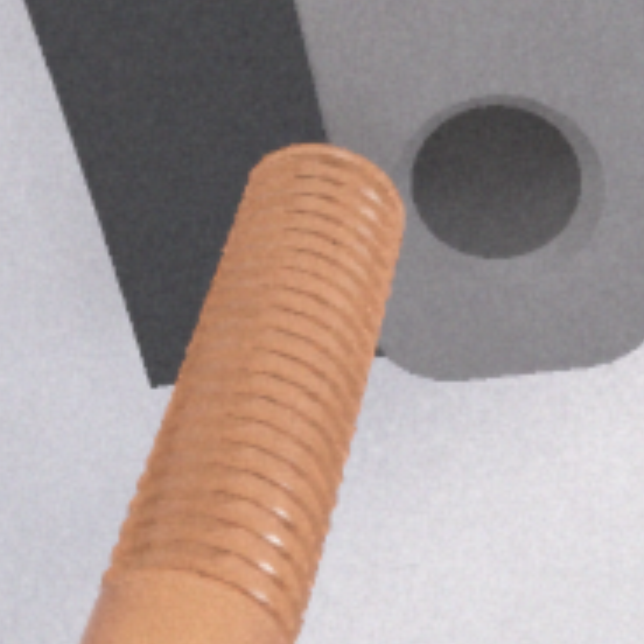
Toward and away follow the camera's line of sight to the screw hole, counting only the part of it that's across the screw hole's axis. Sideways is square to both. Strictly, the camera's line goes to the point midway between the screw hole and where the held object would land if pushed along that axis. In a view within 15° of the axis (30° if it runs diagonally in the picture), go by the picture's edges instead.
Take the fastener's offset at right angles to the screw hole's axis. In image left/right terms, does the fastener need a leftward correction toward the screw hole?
No

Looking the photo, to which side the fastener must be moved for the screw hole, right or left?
Right

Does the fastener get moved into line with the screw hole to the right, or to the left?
right

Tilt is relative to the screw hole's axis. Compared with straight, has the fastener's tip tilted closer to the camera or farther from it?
Closer to the camera.

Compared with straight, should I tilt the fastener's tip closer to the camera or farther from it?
Farther from the camera.

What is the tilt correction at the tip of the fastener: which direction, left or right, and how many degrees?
Left, 16°

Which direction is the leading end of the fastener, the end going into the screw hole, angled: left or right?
right

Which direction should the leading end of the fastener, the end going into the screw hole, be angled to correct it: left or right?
left
